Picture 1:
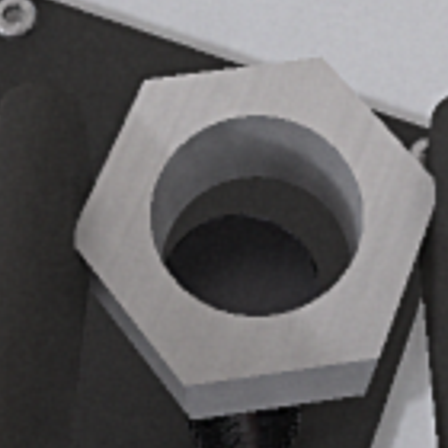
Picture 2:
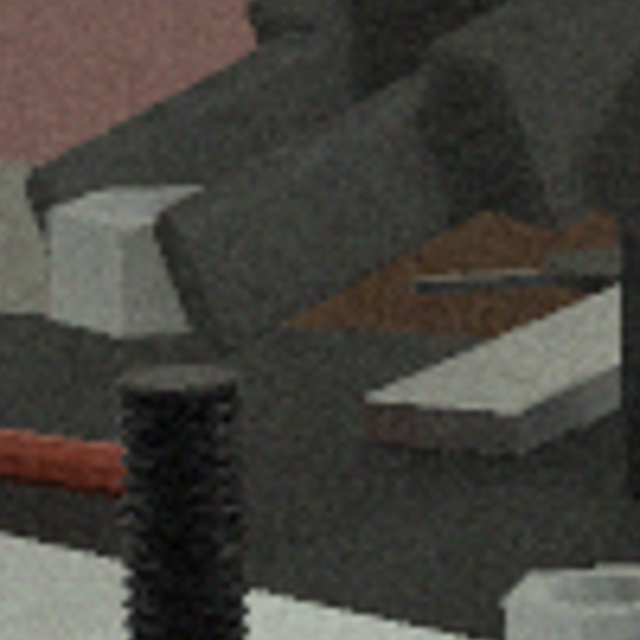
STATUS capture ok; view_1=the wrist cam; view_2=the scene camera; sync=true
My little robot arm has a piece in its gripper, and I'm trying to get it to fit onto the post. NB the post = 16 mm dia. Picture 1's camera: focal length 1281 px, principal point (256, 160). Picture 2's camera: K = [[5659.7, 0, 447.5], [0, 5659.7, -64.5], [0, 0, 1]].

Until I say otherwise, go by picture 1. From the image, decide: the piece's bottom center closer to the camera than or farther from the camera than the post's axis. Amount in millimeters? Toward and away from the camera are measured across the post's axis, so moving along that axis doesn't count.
0.0 mm

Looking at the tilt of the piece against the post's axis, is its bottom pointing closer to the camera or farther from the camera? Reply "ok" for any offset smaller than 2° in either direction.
ok

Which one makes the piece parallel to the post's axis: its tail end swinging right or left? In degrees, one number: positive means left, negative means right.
0

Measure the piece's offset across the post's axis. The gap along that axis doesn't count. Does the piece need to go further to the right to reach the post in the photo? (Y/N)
N

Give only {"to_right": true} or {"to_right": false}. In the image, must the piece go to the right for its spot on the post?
{"to_right": false}

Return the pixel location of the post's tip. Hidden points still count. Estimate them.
(239, 288)

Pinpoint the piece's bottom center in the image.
(256, 264)

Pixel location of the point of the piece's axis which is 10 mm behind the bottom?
(256, 227)

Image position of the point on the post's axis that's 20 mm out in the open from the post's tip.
(238, 217)

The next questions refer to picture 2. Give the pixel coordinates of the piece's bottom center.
(172, 314)

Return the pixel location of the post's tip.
(179, 376)

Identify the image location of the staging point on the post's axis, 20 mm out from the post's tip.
(174, 216)

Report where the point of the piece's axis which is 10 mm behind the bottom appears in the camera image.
(169, 234)

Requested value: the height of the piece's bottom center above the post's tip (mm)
7.5 mm

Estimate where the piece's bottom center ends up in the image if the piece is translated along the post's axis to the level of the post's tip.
(174, 374)

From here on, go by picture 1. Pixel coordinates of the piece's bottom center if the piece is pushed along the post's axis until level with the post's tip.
(255, 289)
